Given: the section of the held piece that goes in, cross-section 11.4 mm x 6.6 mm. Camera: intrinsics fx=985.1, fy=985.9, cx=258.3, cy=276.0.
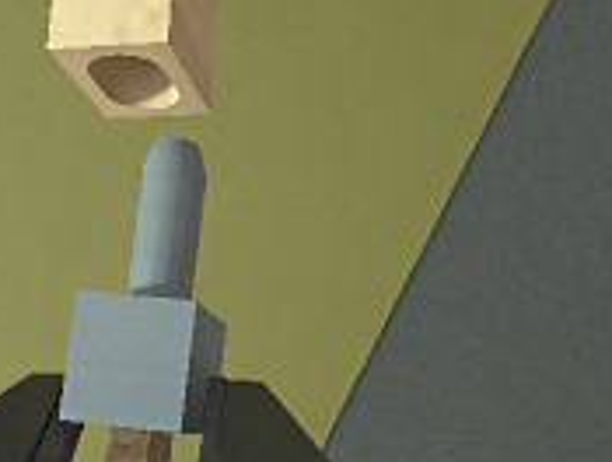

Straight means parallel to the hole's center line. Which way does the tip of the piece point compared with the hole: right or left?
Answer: Right
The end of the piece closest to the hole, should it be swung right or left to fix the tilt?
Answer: It should be swung left.
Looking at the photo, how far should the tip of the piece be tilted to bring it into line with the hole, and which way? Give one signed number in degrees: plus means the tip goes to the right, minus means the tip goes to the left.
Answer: -3°
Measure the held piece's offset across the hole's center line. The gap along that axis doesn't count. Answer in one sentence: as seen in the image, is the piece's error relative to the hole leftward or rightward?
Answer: Its error is rightward.
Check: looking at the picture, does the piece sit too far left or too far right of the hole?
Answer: Too far right
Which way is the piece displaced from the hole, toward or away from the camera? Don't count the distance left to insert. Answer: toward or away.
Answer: away
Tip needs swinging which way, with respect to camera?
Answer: Away from the camera.
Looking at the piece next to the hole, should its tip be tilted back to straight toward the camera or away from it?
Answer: Its tip should be tilted back away from the camera.
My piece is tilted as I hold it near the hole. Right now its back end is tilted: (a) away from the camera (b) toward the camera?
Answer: a
